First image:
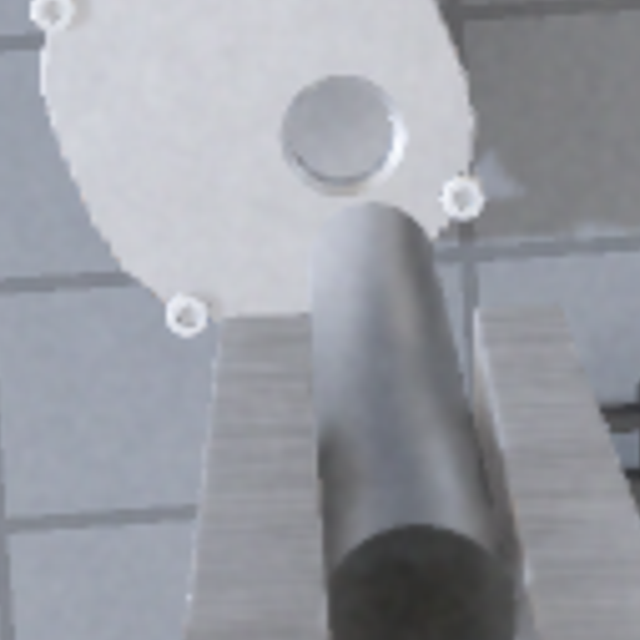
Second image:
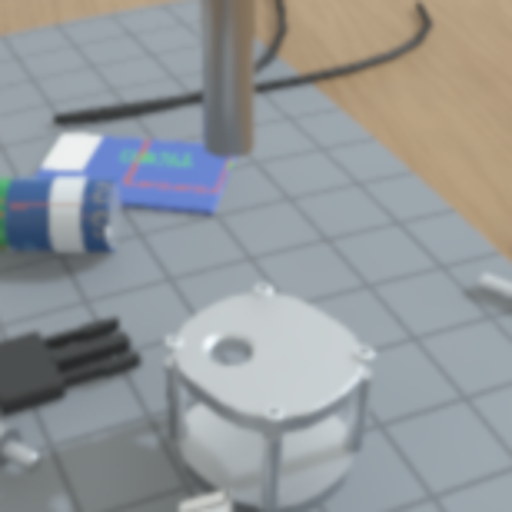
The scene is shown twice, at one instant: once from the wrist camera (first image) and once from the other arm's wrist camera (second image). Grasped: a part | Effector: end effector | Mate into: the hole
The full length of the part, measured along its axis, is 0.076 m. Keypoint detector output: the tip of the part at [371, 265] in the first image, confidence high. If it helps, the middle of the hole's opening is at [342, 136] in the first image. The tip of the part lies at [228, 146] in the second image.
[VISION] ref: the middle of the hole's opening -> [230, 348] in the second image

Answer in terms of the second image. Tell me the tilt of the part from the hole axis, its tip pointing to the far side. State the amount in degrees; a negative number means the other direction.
-1.2
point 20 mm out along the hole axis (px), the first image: [351, 174]
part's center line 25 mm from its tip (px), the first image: [382, 350]
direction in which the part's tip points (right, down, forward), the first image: [-0.02, -0.09, 1.00]
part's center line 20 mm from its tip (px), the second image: [228, 62]
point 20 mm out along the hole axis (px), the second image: [230, 284]
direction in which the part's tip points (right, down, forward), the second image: [0.03, 0.68, 0.73]
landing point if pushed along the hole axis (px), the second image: [230, 348]
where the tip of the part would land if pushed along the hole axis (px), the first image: [343, 136]
